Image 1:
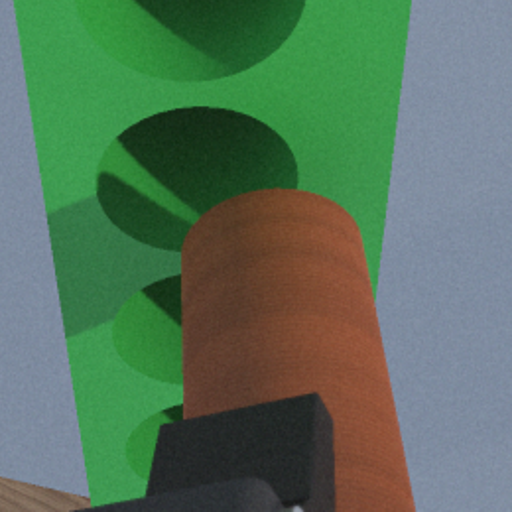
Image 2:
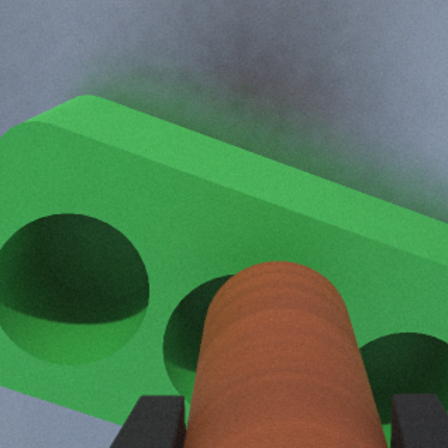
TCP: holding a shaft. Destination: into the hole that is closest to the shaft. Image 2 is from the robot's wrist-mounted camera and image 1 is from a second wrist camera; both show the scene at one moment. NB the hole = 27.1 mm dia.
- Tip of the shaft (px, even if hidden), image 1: (271, 242)
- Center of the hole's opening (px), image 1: (197, 183)
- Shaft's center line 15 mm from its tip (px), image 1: (281, 336)
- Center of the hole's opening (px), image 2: (240, 348)
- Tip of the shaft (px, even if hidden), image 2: (277, 326)
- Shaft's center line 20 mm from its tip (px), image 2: (281, 387)
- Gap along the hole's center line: 8.2 mm
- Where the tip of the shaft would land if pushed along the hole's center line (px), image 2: (276, 306)
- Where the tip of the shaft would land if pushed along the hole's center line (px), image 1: (266, 197)
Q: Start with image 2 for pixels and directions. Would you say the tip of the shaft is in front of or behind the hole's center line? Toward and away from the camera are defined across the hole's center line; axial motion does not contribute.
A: In front
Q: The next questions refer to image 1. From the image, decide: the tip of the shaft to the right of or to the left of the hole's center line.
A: Right
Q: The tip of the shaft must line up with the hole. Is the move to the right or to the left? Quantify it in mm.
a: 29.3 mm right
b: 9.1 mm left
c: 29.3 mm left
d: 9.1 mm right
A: b
